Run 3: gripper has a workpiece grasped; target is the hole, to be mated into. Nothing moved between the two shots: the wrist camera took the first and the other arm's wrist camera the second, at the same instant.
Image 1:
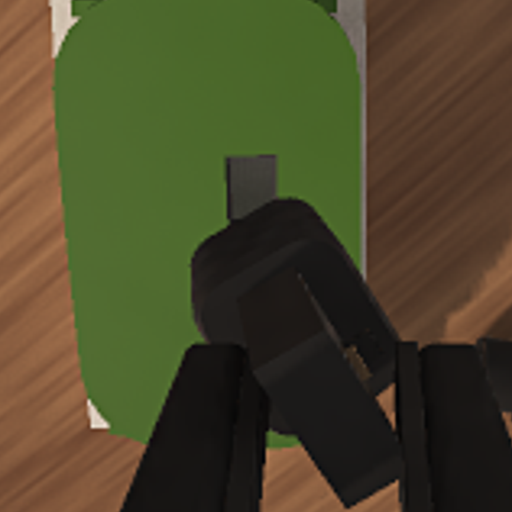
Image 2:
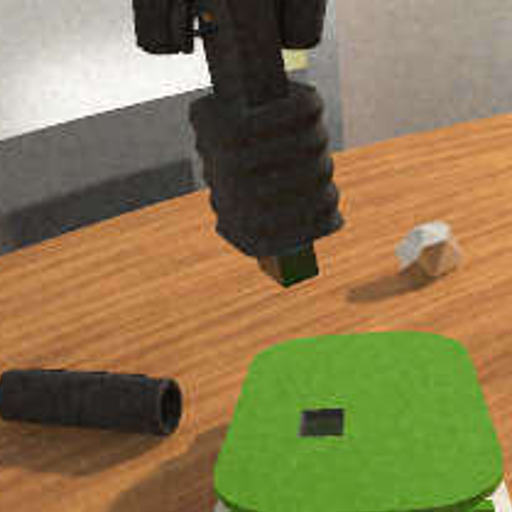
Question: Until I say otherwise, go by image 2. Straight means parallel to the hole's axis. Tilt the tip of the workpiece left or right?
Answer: Left

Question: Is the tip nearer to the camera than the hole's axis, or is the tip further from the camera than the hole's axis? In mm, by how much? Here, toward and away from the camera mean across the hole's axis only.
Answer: 2 mm further

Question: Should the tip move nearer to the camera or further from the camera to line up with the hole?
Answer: nearer

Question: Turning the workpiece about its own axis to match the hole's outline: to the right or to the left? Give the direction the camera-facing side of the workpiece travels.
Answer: left

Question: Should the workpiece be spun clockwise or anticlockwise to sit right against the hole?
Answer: clockwise

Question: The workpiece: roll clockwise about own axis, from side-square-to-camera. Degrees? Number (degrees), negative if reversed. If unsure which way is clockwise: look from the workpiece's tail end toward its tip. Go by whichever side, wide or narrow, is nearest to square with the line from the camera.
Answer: -20

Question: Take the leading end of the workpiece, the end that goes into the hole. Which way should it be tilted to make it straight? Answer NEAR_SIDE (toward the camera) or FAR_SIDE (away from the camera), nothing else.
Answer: NEAR_SIDE

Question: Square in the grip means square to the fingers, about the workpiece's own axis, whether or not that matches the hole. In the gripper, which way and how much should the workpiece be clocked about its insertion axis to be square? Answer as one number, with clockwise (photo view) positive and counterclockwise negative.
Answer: 30°

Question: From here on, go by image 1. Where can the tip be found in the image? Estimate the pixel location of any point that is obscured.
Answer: (275, 274)

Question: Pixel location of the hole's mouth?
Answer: (252, 191)

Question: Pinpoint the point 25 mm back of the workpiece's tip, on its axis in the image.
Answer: (294, 321)

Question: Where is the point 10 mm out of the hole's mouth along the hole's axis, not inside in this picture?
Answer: (250, 214)

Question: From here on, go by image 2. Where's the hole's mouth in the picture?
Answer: (321, 422)

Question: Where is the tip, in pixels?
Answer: (288, 272)

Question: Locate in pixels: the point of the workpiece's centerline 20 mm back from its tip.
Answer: (266, 168)

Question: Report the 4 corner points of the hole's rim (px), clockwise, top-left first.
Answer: (304, 411), (341, 409), (339, 434), (300, 436)

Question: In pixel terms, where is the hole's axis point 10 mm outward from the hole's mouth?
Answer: (317, 372)

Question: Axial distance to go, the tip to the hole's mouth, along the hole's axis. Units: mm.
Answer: 29 mm

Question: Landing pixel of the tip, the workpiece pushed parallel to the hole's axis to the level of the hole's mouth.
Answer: (301, 420)

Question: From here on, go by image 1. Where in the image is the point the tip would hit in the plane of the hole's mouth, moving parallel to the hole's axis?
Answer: (275, 198)

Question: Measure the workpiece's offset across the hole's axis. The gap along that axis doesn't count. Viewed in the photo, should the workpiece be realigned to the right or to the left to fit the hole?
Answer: Left

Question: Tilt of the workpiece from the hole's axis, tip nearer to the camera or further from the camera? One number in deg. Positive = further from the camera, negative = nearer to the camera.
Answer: 13

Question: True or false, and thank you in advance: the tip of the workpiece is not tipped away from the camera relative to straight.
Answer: False
